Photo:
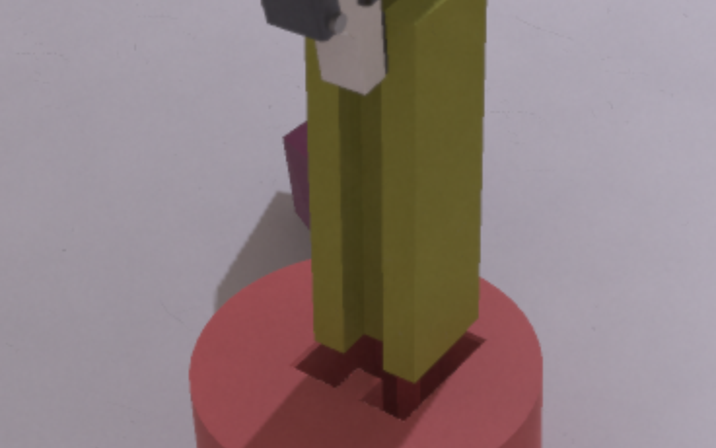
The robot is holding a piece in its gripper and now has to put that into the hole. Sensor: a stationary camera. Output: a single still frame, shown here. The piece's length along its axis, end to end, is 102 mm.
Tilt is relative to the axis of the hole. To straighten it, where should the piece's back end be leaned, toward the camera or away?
It should be leaned toward the camera.

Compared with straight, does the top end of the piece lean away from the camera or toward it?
away

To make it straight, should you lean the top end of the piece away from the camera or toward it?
toward

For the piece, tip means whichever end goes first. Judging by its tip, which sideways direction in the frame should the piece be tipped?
Right

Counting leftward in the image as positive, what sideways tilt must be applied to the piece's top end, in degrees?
2°

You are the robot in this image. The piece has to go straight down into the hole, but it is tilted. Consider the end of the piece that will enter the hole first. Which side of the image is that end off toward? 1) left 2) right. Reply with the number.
1

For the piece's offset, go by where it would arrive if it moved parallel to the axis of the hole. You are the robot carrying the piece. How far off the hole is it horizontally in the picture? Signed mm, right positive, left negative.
+2.4 mm

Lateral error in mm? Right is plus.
2.4 mm

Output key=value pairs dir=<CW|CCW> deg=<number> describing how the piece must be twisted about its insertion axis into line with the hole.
dir=CW deg=3

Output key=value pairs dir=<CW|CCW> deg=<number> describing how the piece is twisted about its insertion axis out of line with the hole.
dir=CCW deg=3

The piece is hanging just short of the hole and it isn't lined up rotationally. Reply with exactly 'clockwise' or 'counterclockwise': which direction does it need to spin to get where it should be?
clockwise
